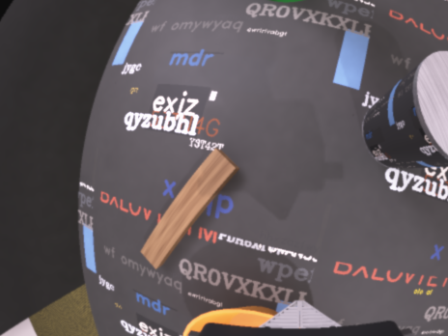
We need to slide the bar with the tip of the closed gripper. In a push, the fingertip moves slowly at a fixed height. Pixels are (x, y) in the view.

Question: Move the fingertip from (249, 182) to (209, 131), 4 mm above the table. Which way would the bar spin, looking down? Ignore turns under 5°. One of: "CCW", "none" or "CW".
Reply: CCW
